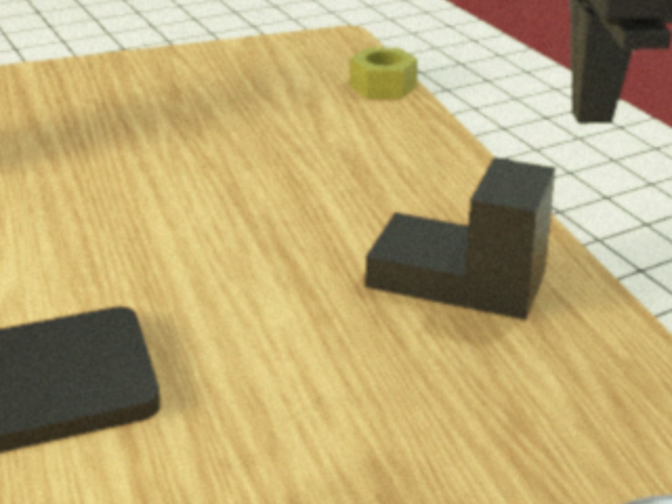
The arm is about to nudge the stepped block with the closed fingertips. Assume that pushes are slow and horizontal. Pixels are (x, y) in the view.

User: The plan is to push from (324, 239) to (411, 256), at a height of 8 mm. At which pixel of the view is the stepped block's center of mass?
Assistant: (481, 244)

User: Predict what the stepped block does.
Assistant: It slides along with almost no turn.
